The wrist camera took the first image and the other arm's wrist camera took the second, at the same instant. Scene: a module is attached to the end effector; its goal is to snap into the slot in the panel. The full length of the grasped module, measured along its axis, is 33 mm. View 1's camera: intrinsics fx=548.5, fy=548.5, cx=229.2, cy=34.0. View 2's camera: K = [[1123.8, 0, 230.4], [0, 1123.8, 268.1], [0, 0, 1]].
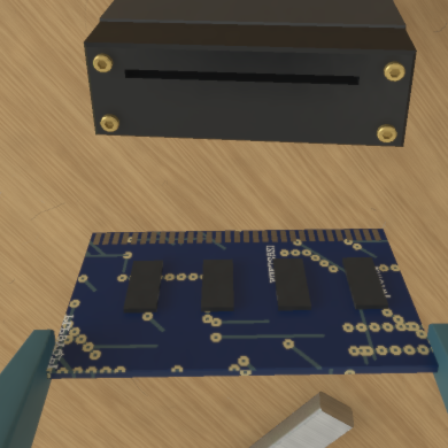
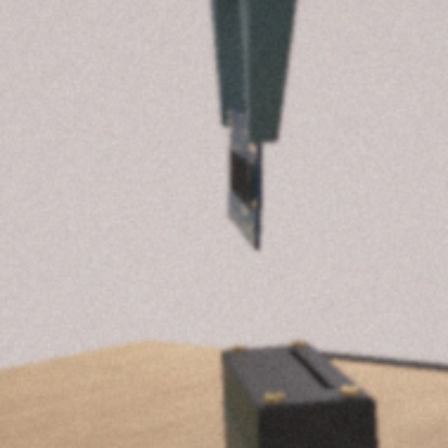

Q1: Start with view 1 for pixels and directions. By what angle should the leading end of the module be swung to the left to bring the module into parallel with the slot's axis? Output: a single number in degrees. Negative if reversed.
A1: -5
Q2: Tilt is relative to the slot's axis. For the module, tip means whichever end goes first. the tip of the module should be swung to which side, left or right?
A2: right
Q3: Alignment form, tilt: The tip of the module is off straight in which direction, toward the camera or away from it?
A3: The tip is off straight by 4° away from the camera.
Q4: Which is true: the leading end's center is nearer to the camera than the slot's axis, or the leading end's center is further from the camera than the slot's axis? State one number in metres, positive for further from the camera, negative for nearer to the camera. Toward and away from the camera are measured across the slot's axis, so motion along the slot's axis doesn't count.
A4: 0.0165
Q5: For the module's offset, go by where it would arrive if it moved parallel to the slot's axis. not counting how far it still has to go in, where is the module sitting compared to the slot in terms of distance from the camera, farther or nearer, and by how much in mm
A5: farther, 16.5 mm
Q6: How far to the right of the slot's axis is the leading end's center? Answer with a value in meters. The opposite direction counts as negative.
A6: 0.0041
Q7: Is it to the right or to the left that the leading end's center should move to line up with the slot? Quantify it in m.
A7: 0.0041 m left
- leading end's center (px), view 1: (238, 232)
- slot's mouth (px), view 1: (239, 77)
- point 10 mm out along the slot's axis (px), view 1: (237, 95)
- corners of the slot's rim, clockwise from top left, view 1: (124, 69), (359, 76), (358, 85), (125, 77)
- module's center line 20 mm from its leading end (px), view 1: (240, 306)
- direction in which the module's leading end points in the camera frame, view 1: [-0.01, -0.34, 0.94]
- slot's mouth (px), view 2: (308, 367)
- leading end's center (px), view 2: (242, 232)
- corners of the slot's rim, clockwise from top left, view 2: (286, 350), (294, 349), (335, 388), (325, 389)
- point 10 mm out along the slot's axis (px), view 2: (306, 333)
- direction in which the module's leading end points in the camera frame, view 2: [-0.01, 0.98, 0.18]
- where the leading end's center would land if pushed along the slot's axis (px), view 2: (252, 373)
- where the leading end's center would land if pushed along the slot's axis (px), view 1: (248, 129)
